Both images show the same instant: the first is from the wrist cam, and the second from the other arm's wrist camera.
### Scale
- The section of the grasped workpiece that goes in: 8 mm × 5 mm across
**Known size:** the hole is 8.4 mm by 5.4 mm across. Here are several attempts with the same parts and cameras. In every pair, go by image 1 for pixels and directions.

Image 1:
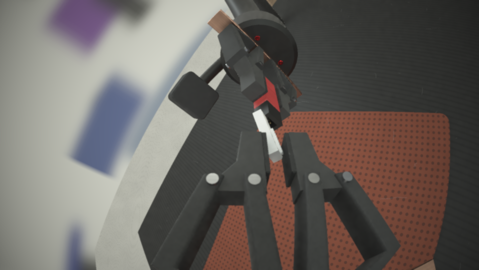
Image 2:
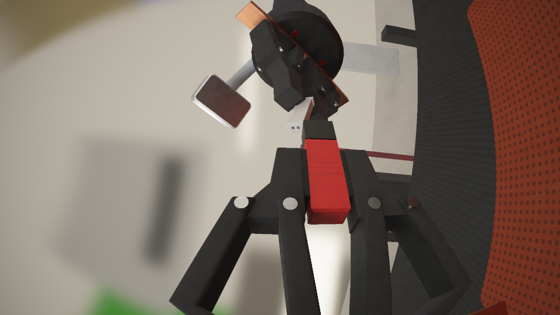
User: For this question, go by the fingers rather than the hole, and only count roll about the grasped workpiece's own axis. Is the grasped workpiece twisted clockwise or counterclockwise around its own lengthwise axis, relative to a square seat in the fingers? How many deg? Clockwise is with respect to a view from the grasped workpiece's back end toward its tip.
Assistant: Counterclockwise, 28°
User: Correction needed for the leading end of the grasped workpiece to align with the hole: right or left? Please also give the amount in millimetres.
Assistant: Right, 5 mm

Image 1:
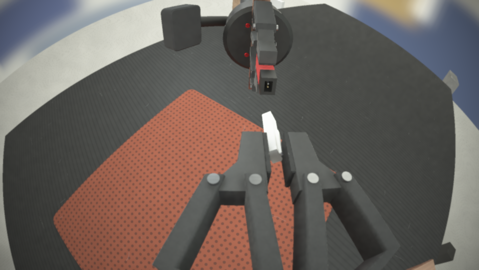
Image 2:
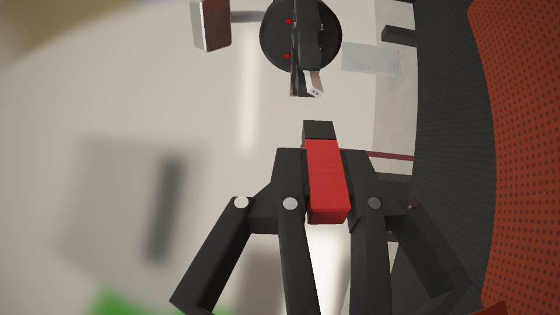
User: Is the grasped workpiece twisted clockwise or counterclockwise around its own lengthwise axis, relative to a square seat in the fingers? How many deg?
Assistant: Counterclockwise, 29°
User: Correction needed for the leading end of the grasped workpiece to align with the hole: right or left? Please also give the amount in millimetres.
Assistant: Right, 3 mm

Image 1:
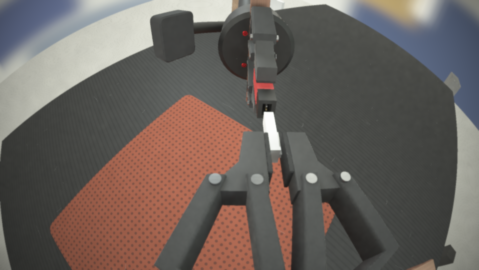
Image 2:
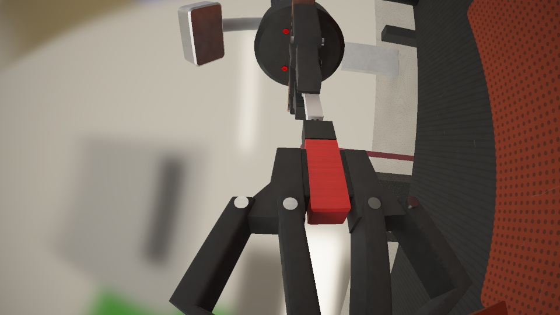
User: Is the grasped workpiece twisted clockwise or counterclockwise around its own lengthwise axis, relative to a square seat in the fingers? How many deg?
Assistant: 0°
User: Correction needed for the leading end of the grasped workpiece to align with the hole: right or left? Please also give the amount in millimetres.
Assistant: 0 mm

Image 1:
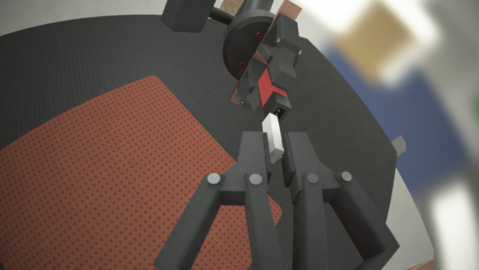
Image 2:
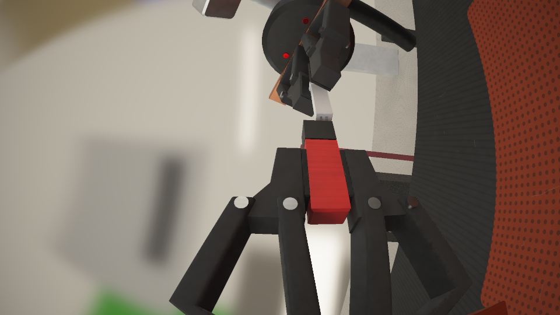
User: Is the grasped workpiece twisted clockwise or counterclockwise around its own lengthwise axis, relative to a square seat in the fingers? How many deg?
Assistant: Clockwise, 26°
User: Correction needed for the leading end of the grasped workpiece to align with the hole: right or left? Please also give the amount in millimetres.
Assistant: Right, 6 mm

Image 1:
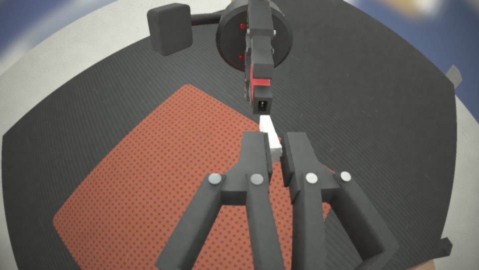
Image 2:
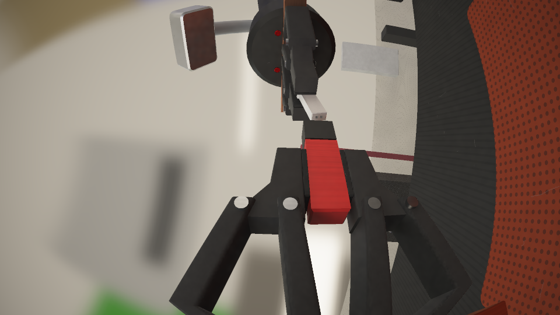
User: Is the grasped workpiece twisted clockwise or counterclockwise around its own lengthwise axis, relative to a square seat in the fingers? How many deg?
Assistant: 0°
